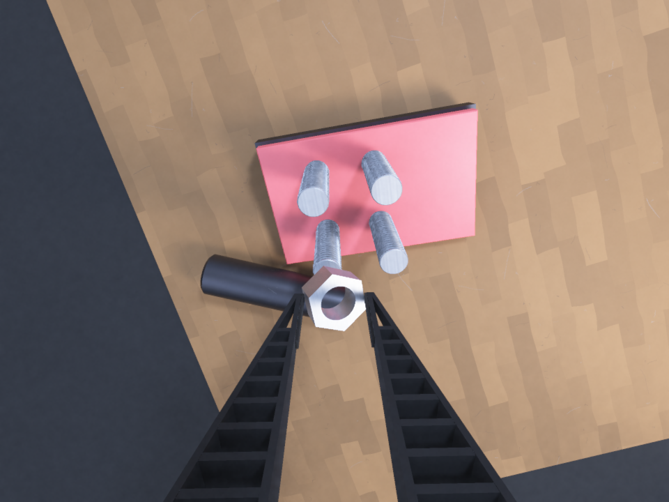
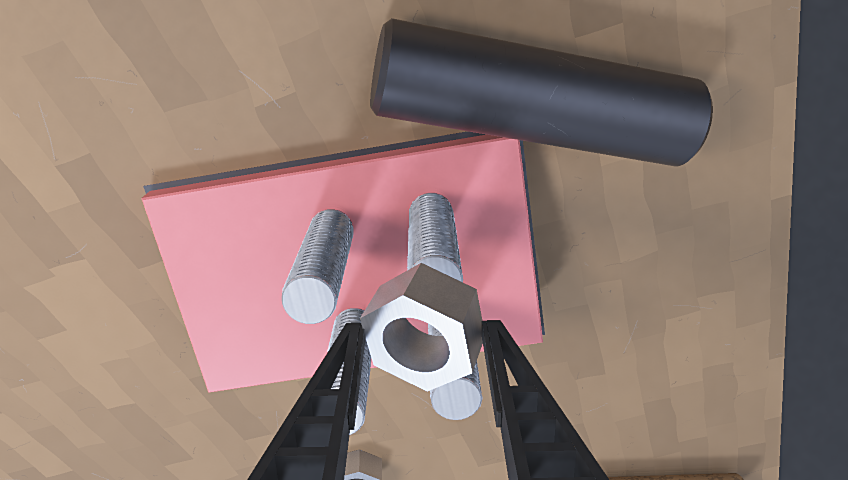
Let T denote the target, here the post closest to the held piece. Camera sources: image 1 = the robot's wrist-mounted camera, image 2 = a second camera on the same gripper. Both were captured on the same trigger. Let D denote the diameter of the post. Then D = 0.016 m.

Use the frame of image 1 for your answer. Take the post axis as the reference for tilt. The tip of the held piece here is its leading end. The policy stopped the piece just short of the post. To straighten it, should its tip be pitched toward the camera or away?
Its tip should be pitched toward the camera.
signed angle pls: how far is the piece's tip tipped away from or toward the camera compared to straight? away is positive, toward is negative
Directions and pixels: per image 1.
+12°
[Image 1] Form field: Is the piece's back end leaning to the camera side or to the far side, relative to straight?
The back end leans 12° to the camera side.
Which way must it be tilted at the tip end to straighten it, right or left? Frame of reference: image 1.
right
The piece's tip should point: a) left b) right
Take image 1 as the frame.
b
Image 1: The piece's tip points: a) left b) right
a
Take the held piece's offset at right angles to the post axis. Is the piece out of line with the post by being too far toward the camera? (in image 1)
No
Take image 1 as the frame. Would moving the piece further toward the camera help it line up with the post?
Yes
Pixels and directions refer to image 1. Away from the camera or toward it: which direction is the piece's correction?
Toward the camera.
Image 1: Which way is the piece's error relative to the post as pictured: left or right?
Right
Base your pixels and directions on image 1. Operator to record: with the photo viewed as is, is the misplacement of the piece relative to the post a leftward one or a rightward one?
Rightward
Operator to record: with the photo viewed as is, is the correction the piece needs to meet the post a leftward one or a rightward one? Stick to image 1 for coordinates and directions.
Leftward
